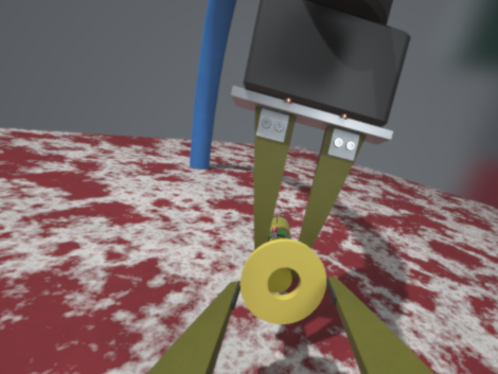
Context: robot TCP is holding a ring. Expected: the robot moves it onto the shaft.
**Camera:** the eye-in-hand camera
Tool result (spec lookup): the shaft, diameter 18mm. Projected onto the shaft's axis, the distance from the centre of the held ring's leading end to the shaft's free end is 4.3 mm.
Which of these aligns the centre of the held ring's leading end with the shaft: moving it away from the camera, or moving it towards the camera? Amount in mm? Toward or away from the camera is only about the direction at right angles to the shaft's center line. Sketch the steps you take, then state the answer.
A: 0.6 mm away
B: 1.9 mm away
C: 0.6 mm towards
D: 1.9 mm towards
Leading end at [283, 279], shaft at [277, 279]
Gap along the axis ≈ 4.3 mm
Pushed straight on, it lands at [283, 276]
Its miss has a component of 3.0 px towards the camera
Scale that way ≈ 1.54 px/mm
Offset = 3.0 / 1.54 = 1.9 mm
So: B

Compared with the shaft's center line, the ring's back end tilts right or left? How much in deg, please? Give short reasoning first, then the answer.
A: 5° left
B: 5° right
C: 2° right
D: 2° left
Leading end at [283, 279]
10 mm back along its center line: [285, 285]
If it were straight, that would be at [283, 287]
The difference has a component of 1.6 px right
At about 1.83 px/mm, that's 1.6 / 1.83 = 0.9 mm
Its back end leans asin(0.9 / 10) = 5° that way, so its leading end points left
So: B

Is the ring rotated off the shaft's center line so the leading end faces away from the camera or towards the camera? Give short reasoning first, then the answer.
Leading end at [283, 279]
10 mm back along its center line: [285, 285]
If it were straight, that would be at [283, 287]
The difference has a component of 1.7 px towards the camera
At about 1.67 px/mm, that's 1.7 / 1.67 = 1.0 mm
Its back end leans asin(1.0 / 10) = 6° that way, so its leading end points away from the camera
So: Away
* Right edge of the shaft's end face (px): [292, 279]
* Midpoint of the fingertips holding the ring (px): [283, 281]
